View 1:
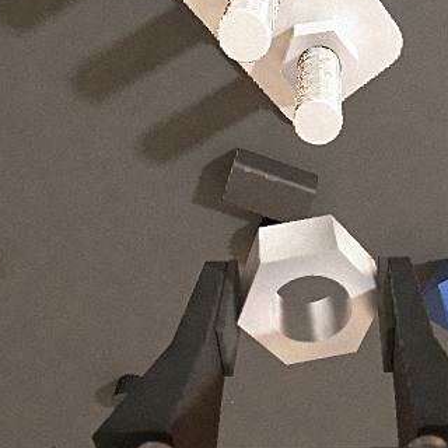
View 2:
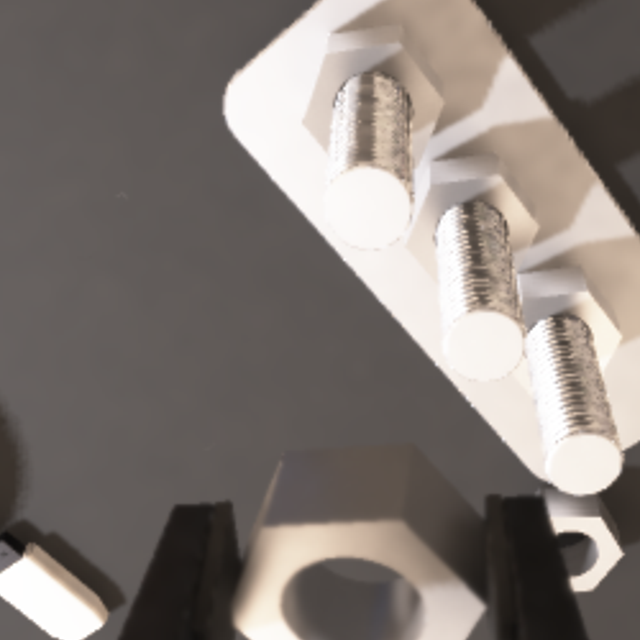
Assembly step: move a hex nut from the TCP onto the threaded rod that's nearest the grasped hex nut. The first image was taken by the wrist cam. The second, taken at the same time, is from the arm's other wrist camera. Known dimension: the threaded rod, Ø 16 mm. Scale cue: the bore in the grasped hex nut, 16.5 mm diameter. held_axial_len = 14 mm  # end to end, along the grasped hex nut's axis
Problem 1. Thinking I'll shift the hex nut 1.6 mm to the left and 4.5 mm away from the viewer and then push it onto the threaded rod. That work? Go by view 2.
Not yet. That move goes the wrong way. Swing the hex nut's rear end 6° to the right and 4° toward the viewer, pivoting on its leading end. Move the hex nut 1.6 mm to the left and 4.5 mm toward the viewer. Then guide it straight on.
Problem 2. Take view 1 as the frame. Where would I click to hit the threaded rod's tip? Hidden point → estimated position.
(317, 123)
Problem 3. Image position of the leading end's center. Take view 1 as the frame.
(305, 272)
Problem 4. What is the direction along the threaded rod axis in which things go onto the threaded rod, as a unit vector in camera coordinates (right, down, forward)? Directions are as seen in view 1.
[-0.01, -0.63, 0.78]
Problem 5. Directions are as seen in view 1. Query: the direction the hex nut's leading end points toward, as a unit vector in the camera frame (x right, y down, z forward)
[-0.11, -0.58, 0.81]
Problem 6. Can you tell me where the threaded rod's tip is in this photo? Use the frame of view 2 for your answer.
(368, 209)
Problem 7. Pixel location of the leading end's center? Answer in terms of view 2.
(367, 532)
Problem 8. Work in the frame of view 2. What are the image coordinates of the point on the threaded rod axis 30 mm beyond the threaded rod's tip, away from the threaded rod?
(365, 288)
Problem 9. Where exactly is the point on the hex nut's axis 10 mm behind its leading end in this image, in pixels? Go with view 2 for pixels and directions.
(357, 589)
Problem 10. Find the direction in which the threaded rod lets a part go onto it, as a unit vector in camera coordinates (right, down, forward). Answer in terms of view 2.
[-0.01, -0.63, 0.78]
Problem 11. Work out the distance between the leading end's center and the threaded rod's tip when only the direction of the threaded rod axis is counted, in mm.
85.2 mm
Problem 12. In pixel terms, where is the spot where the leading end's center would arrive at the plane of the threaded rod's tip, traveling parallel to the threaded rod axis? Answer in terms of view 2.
(376, 234)
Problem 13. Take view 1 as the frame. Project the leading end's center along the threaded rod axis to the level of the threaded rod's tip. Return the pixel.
(313, 109)
